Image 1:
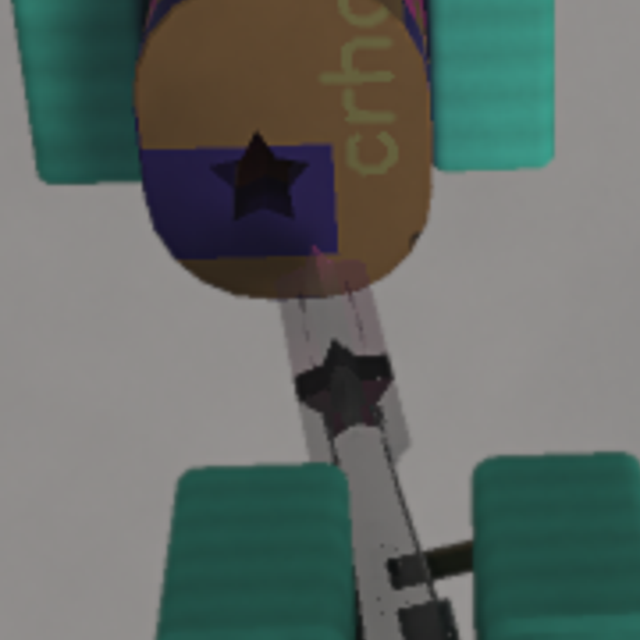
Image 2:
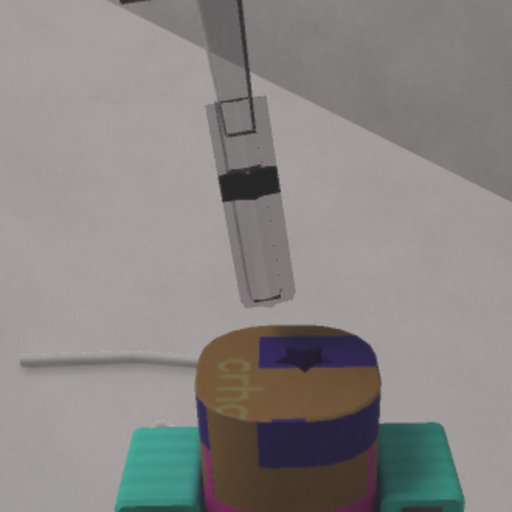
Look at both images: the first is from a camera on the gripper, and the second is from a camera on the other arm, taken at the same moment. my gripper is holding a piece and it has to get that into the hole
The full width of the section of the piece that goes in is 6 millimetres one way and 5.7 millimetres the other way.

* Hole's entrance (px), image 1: [260, 180]
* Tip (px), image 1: [321, 279]
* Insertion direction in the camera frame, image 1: [-0.04, -0.60, 0.80]
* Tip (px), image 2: [268, 302]
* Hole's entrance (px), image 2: [304, 357]
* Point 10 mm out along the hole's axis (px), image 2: [303, 265]
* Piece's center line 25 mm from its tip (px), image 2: [224, 39]
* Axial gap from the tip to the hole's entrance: 4.1 mm
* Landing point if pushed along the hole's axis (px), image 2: [269, 337]
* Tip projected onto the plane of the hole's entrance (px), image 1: [322, 251]
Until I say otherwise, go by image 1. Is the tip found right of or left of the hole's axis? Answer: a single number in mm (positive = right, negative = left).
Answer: 4.3
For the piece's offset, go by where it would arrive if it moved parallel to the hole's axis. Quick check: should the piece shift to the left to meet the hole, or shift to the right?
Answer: It should shift to the left.
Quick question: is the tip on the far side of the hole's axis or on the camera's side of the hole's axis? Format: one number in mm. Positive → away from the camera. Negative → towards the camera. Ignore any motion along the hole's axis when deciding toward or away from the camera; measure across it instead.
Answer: 4.7
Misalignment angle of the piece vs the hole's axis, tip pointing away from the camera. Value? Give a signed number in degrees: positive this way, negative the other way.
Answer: -6.7
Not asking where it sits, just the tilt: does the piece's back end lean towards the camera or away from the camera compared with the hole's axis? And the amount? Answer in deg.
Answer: Away, 6.7 deg
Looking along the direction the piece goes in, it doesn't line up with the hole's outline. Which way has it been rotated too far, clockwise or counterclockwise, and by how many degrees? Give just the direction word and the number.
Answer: counterclockwise 8.8
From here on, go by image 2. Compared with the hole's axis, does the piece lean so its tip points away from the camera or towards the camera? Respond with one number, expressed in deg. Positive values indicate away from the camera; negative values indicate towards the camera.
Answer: -7.7
